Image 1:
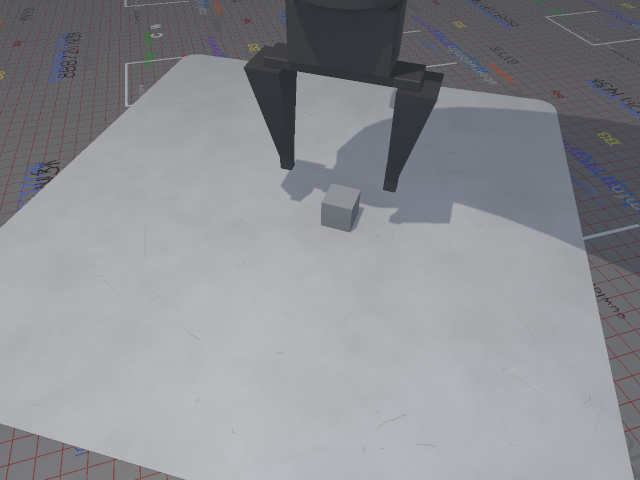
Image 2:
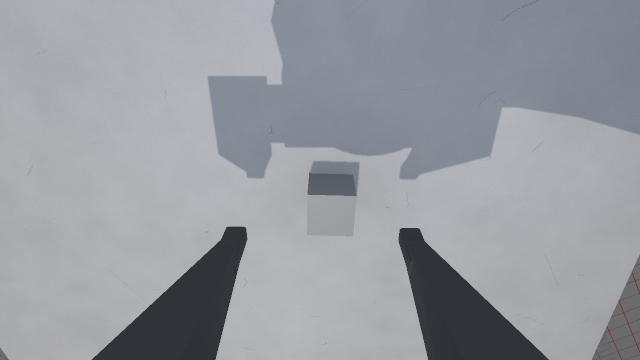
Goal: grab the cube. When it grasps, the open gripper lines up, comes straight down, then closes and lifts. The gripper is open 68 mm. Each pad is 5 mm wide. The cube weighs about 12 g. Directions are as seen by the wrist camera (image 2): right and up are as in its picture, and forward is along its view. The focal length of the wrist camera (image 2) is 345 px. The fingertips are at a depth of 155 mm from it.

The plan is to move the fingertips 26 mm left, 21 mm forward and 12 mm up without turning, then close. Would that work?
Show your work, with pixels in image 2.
Open fingertips: (205, 202) and (338, 203)
Their height above the table: 15 mm
Way in: a finger hits the cube at (340, 216).
Answer: No

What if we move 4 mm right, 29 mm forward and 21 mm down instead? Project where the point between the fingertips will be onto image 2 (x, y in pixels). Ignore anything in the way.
(329, 264)

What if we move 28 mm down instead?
(322, 296)

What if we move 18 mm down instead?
(322, 273)
